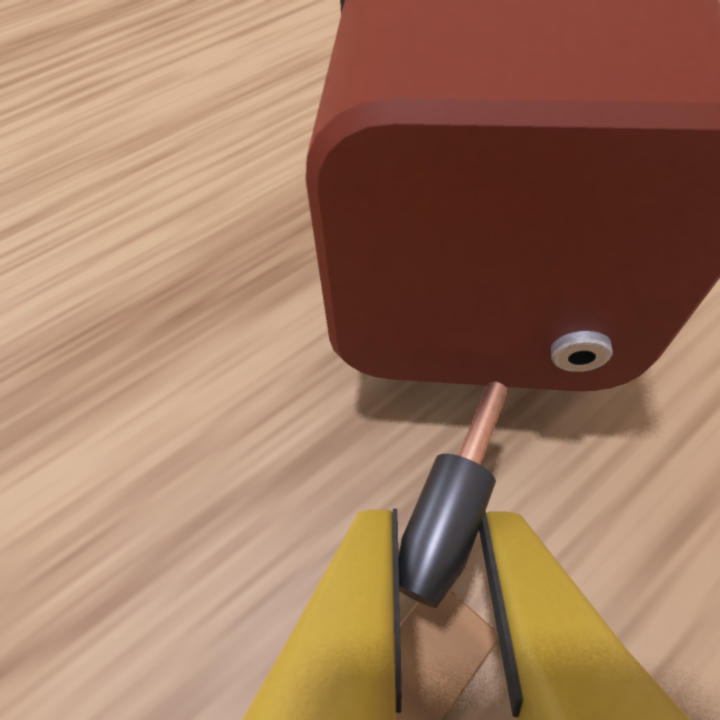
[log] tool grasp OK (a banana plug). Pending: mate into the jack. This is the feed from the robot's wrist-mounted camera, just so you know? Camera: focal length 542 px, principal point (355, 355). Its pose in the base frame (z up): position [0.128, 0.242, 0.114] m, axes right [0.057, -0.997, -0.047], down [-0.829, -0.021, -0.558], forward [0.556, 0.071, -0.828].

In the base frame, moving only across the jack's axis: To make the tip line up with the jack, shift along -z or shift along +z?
+z
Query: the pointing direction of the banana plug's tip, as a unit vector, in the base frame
[0.92, -0.39, 0.04]
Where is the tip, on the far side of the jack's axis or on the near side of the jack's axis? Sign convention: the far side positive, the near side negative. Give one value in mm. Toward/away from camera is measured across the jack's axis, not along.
+4.6
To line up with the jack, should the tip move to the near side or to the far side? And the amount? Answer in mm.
4.6 mm to the near side
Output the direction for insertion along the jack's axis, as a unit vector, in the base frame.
[1.00, -0.05, 0.00]
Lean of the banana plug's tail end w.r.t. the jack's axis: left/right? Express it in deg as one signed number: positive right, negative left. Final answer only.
-19.8
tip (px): (498, 385)
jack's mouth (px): (581, 357)
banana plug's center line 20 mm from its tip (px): (461, 480)
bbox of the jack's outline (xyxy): [567, 350, 596, 364]
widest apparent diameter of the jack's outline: 29 px
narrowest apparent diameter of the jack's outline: 14 px
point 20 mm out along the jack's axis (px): (598, 466)
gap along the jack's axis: 1.7 mm
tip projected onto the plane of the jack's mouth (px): (498, 378)
